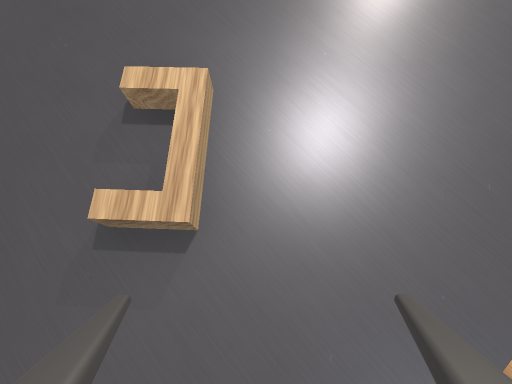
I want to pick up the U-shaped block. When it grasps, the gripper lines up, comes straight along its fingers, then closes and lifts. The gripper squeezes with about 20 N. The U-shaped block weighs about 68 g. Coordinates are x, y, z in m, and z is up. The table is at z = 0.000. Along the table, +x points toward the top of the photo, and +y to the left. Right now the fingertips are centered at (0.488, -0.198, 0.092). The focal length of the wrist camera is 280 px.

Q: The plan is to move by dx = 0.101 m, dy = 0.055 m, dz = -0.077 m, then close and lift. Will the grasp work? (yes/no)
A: yes

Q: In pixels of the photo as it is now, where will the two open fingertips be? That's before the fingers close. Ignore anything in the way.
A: (122, 148) and (250, 147)

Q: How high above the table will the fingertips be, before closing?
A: 0.015 m

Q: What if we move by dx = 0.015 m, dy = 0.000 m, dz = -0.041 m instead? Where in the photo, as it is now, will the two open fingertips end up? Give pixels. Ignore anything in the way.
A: (169, 264) and (354, 264)

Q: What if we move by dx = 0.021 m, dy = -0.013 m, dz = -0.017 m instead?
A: (182, 246) and (398, 245)
